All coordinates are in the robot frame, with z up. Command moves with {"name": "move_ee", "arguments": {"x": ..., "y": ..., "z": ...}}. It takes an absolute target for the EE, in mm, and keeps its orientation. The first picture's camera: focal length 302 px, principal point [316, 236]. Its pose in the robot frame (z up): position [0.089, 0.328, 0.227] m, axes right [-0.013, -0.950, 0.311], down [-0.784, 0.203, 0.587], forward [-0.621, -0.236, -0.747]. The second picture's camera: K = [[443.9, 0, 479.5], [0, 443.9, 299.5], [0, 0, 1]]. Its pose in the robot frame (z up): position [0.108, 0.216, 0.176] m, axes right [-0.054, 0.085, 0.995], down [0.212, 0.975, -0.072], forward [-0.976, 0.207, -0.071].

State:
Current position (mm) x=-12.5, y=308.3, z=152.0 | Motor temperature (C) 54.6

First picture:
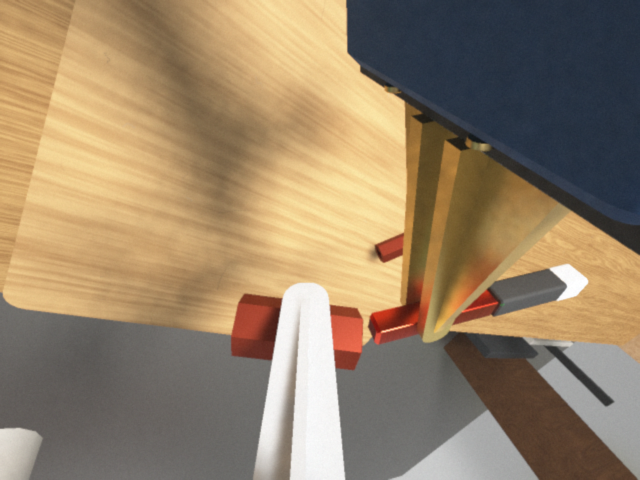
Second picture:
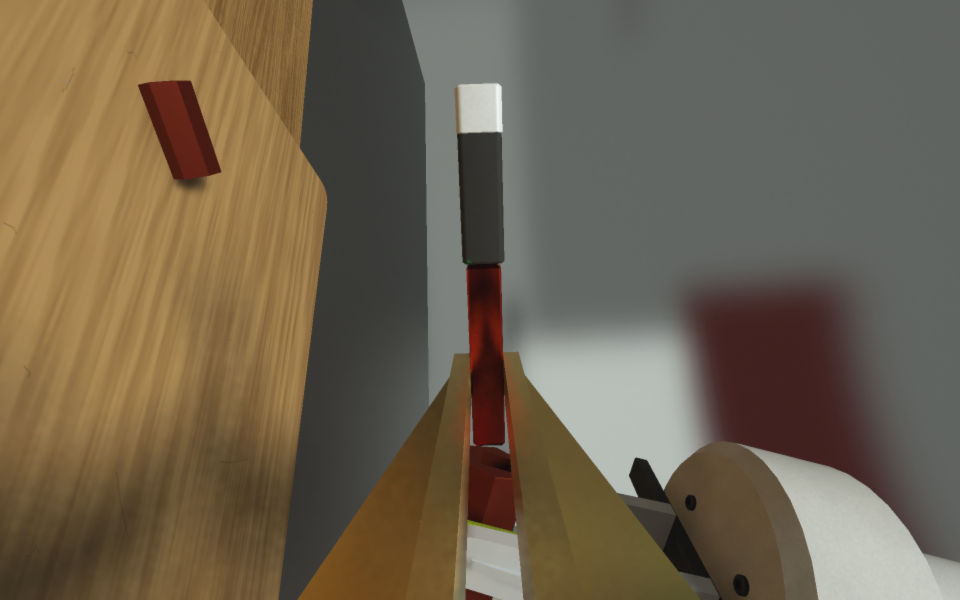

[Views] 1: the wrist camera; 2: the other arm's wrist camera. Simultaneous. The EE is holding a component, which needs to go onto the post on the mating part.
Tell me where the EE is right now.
x=-12.5, y=308.3, z=152.0
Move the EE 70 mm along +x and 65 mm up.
{"name": "move_ee", "arguments": {"x": 57.5, "y": 308.3, "z": 217.0}}
